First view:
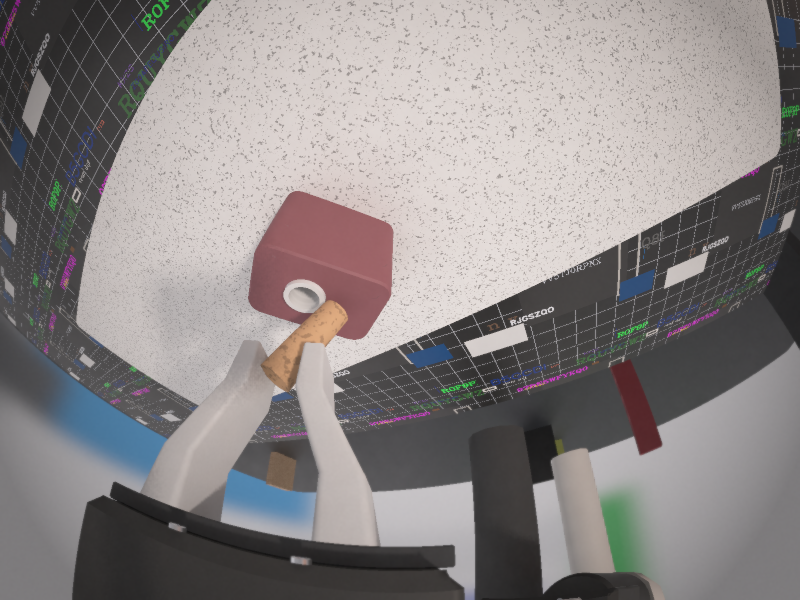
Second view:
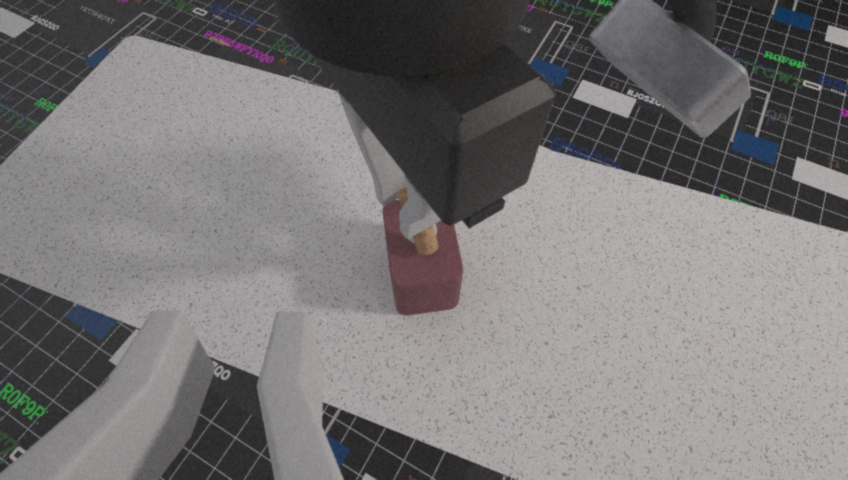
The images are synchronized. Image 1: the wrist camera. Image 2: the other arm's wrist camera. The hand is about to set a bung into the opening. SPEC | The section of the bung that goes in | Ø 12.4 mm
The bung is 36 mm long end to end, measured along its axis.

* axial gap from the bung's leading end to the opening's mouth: 2.8 mm
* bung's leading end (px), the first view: [335, 311]
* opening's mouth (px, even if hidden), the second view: [421, 229]
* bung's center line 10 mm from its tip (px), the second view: [423, 233]

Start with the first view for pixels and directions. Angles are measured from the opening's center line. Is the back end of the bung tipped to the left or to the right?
left
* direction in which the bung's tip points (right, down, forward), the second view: [0.25, 0.78, 0.57]
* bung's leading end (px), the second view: [427, 248]
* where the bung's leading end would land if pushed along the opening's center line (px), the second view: [427, 250]
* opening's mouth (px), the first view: [304, 298]
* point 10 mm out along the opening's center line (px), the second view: [421, 220]
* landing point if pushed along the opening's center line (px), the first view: [336, 306]
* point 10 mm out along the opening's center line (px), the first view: [298, 318]
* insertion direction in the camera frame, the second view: [0.01, 0.48, 0.88]
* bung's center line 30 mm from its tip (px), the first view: [285, 366]

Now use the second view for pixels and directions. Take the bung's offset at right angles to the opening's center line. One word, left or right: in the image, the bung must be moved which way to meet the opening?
left

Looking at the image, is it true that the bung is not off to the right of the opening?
No
